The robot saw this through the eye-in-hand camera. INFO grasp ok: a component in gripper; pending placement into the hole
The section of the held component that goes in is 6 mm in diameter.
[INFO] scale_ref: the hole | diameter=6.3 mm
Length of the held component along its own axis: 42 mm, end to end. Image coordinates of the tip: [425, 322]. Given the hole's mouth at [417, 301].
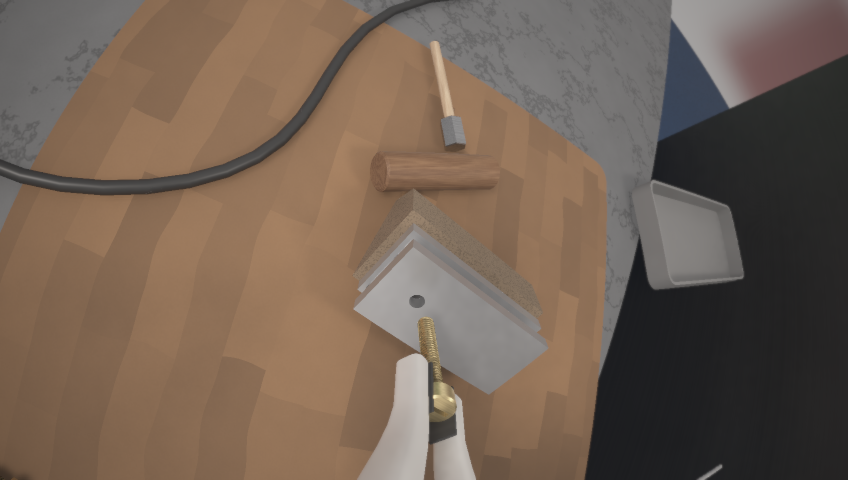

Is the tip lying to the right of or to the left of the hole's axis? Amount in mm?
right, 3.1 mm

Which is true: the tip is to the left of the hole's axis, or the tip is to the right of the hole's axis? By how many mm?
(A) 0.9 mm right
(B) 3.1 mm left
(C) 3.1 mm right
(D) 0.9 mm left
C

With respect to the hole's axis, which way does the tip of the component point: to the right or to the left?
left

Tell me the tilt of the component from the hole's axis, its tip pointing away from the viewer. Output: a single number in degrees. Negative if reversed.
+2

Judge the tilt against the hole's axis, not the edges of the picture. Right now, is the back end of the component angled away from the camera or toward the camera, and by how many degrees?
Toward the camera, 2 degrees

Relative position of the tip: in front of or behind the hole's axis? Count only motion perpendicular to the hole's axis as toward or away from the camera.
in front

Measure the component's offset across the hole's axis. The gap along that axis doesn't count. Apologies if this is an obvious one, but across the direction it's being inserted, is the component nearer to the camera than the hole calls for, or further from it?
nearer

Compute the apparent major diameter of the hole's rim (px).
16 px

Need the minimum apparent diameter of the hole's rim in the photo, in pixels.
13 px

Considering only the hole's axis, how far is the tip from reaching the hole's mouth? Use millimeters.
15.4 mm

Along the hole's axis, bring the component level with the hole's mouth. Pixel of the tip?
[424, 298]
